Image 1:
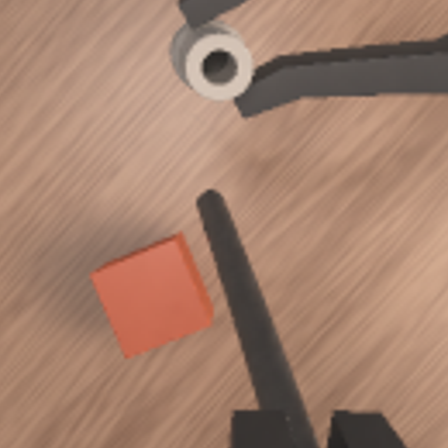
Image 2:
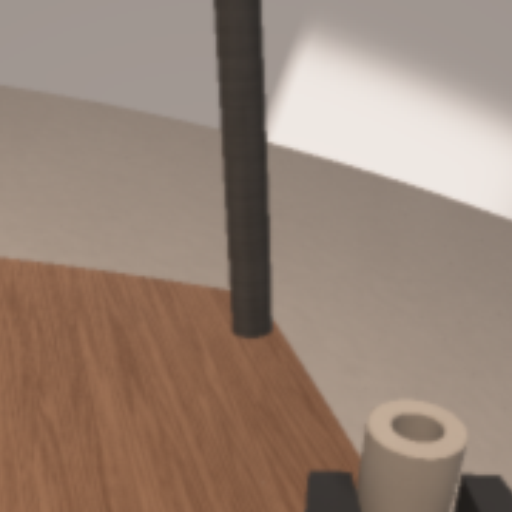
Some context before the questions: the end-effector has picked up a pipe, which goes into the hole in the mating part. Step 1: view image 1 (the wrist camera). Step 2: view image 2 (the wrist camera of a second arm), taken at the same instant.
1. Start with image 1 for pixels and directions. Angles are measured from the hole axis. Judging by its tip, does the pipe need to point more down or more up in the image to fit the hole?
down
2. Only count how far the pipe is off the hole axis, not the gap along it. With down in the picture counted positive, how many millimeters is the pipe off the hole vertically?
33.3 mm
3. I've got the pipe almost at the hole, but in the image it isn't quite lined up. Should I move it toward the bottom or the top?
top
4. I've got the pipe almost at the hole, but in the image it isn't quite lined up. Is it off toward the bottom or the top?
bottom
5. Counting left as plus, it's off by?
1.4 mm
